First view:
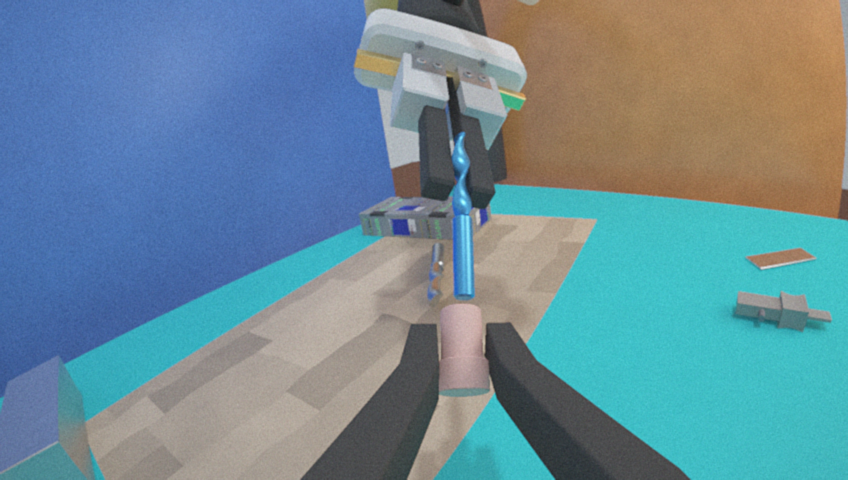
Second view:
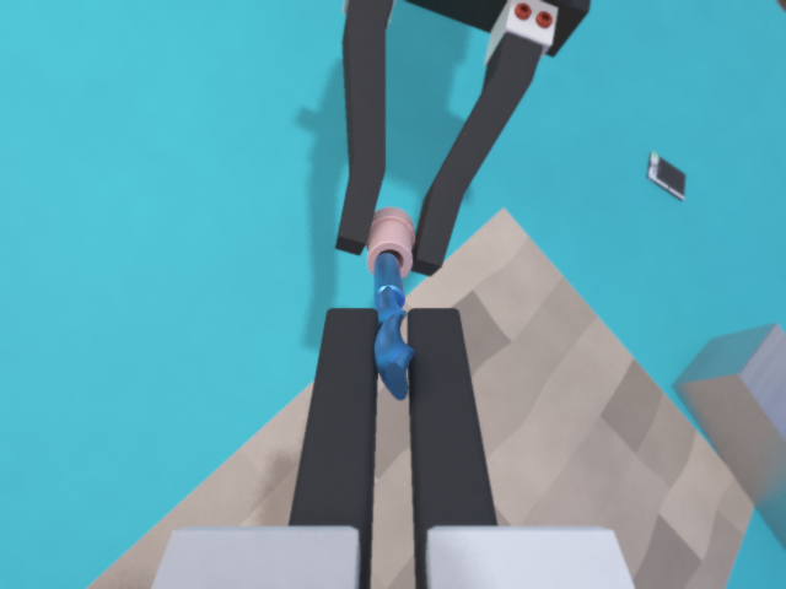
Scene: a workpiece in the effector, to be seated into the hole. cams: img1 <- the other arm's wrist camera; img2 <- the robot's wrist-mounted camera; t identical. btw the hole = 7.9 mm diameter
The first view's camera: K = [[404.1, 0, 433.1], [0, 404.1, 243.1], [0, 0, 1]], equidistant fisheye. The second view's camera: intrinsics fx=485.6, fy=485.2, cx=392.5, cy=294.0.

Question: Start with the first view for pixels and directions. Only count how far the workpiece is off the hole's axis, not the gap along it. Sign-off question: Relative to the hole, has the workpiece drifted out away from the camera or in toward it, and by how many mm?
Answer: In toward the camera, 0.7 mm
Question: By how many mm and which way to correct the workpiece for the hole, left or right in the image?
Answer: 1.3 mm left
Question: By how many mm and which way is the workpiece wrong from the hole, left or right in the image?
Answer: 1.3 mm right
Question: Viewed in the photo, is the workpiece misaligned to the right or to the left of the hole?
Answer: Right
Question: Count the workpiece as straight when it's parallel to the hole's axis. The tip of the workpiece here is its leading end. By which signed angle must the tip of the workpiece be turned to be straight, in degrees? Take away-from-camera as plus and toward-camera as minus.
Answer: -8°
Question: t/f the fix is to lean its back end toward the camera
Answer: false
